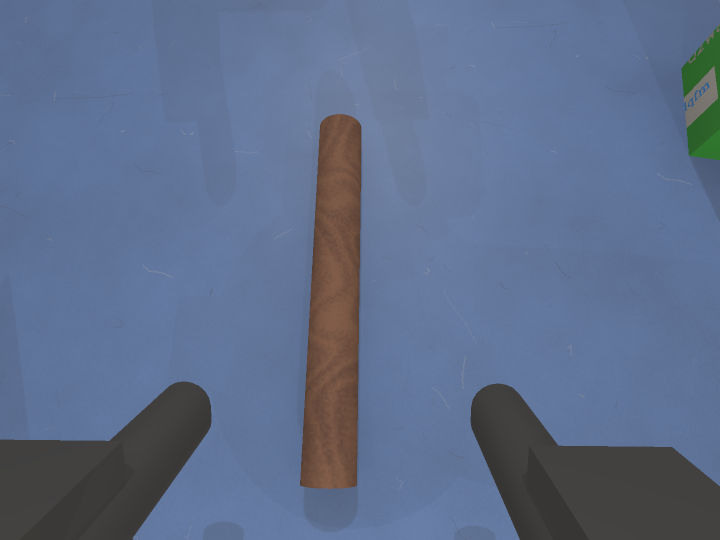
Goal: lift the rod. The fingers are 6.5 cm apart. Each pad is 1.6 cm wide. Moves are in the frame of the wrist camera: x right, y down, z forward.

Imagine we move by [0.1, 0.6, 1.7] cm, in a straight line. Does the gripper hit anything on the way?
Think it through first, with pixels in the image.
Path of the gripper's tip: [339, 412] to [344, 414]
Height above the table: 4.4 cm to 2.6 cm
Nothing is in the way.
Answer: No

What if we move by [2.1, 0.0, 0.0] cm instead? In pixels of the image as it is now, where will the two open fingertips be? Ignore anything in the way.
[294, 411] and [555, 413]

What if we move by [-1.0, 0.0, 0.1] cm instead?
[173, 410] and [429, 412]
